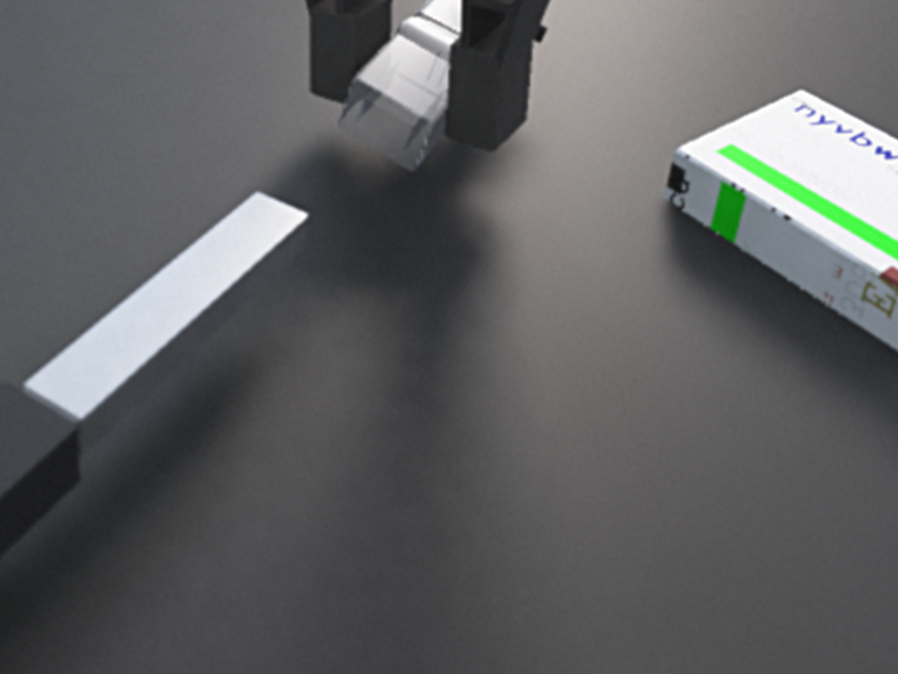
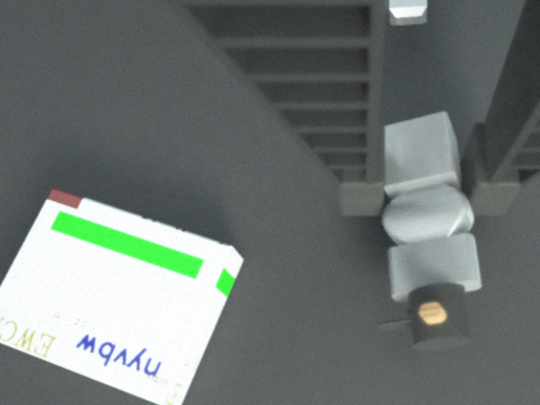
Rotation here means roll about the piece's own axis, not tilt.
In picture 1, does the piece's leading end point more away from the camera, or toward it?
toward

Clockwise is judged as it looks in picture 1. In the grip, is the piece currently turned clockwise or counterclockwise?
clockwise

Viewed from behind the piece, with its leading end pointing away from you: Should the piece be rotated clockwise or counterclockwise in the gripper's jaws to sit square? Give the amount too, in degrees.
clockwise, 19°

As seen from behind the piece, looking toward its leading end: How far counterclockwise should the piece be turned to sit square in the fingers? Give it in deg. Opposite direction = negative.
-19

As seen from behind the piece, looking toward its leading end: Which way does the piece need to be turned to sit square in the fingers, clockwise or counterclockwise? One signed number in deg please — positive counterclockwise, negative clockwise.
-19
